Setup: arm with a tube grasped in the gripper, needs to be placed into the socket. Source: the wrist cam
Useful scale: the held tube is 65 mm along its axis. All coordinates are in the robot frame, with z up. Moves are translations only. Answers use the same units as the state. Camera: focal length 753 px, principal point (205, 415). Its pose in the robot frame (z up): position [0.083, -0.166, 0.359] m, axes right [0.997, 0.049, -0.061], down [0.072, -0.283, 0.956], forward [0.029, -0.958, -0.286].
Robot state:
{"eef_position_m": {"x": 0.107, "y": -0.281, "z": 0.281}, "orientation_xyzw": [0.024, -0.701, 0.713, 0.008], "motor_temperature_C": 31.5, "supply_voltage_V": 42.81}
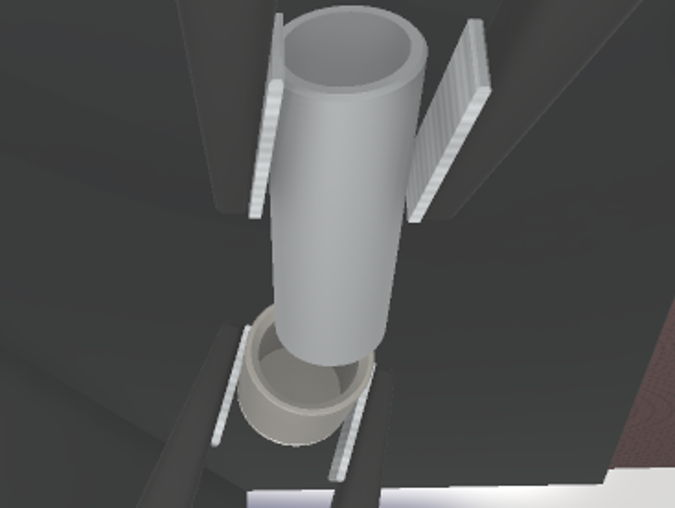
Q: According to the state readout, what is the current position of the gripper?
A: {"x": 0.107, "y": -0.281, "z": 0.281}
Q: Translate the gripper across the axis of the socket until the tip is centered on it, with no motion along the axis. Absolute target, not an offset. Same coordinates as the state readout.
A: {"x": 0.105, "y": -0.281, "z": 0.281}
